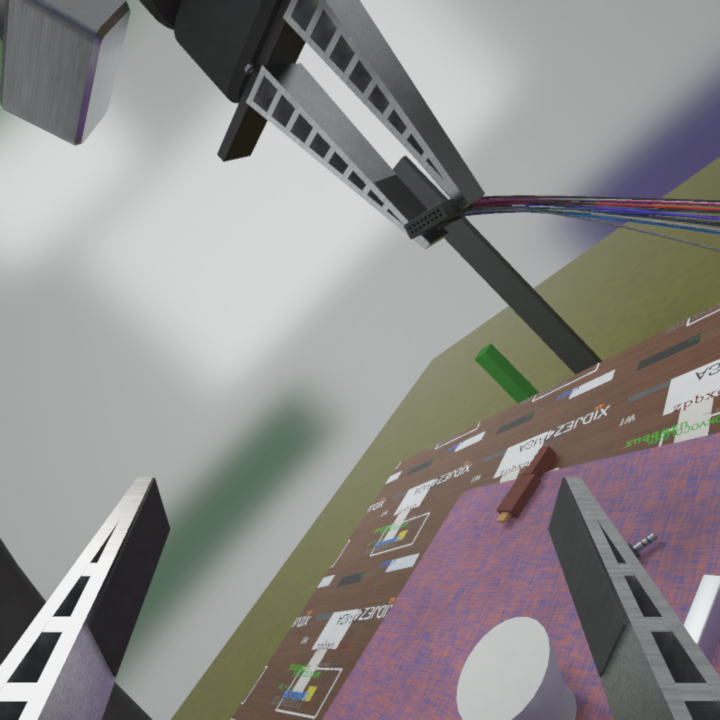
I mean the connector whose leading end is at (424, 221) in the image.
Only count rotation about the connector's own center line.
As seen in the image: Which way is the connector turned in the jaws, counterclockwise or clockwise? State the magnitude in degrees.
15° clockwise

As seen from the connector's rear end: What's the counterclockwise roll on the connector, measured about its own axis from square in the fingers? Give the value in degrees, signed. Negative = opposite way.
15

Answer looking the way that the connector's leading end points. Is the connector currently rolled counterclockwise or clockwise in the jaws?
Counterclockwise
